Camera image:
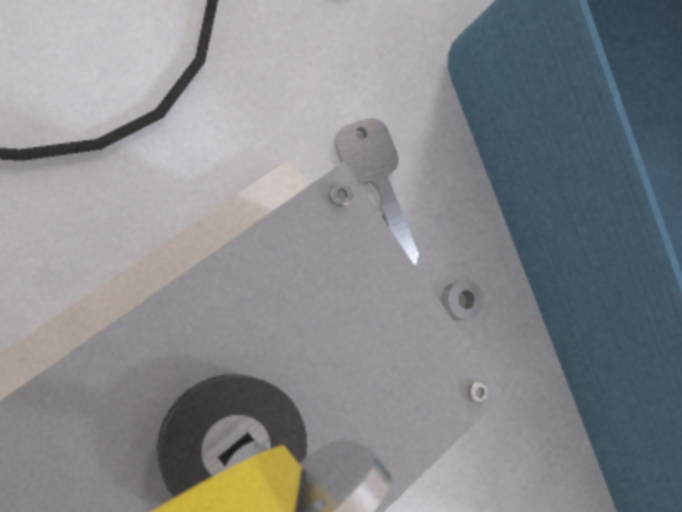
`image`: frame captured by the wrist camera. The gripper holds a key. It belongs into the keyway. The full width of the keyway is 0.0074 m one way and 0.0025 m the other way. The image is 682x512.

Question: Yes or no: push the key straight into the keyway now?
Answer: Yes. It's lined up and straight, so push it straight in.
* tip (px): (242, 454)
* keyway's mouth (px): (236, 449)
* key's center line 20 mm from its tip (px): (265, 475)
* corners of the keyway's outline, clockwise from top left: (216, 457), (248, 431), (255, 441), (225, 467)
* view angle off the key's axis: 14 deg
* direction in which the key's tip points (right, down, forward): [-0.38, 0.04, 0.93]

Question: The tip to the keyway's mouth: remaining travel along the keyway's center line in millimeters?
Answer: Can't tell exactly when looking along the axis: about 0 to 10 mm. A look from the side would help.
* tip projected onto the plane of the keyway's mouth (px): (236, 448)
